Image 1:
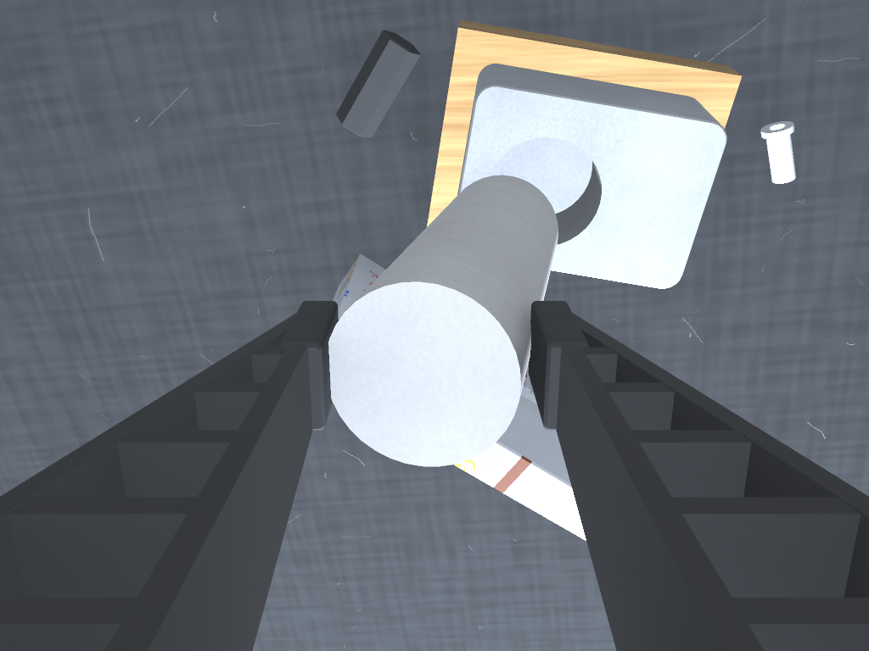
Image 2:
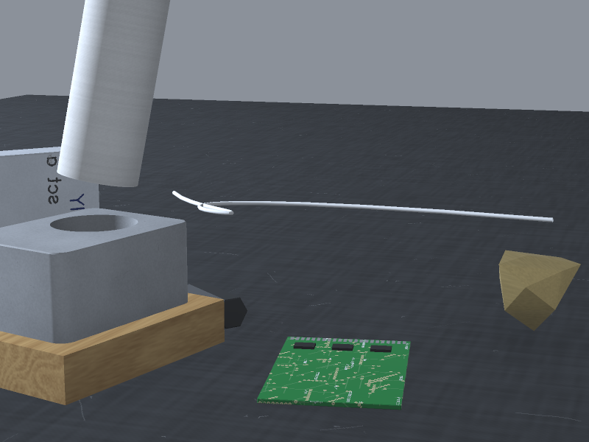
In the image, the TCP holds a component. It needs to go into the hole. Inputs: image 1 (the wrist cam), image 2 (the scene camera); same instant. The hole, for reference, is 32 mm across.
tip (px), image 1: [501, 232]
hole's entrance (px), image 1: [543, 193]
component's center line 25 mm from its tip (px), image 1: [488, 255]
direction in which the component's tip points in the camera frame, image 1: [0.20, -0.33, 0.92]
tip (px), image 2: [97, 178]
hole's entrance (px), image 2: [94, 223]
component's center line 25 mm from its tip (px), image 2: [108, 112]
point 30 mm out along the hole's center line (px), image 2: [91, 141]
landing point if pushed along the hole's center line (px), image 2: [98, 216]
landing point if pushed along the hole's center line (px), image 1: [501, 213]

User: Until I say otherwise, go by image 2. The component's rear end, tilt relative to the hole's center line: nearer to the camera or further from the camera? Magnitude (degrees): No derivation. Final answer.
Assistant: 1° further

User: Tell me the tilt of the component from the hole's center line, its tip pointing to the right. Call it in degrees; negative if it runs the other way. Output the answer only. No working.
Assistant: -11

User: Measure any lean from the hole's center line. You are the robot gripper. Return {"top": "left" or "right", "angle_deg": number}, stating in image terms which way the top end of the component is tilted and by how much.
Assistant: {"top": "right", "angle_deg": 11}

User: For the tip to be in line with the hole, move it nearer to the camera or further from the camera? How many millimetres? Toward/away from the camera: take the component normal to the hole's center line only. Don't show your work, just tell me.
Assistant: 13.1 mm nearer

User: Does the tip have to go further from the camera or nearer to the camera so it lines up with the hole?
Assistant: nearer

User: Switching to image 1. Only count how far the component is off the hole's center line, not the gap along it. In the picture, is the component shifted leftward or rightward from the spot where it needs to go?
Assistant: It's shifted leftward.
